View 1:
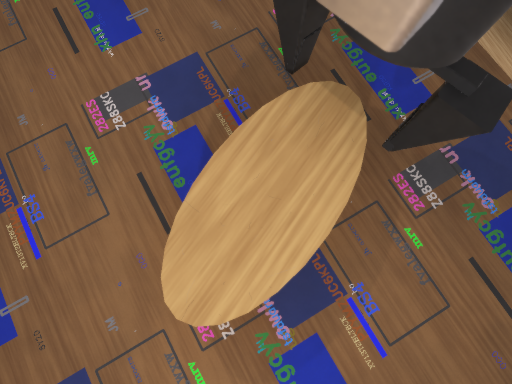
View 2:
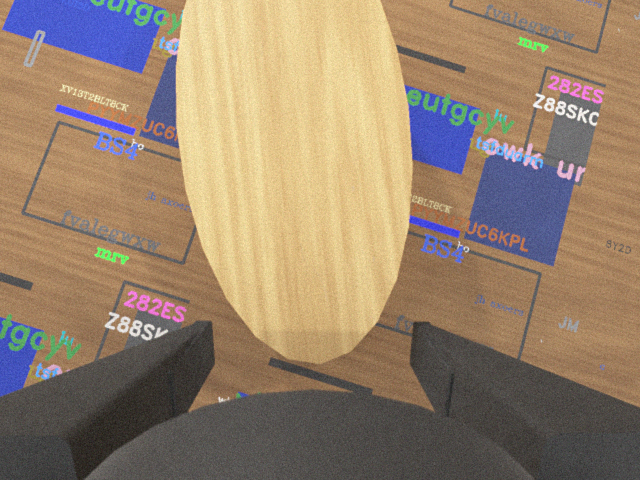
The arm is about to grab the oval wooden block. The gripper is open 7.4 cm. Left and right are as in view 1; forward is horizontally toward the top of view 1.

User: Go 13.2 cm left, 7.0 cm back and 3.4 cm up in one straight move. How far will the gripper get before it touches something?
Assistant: About 1.8 cm
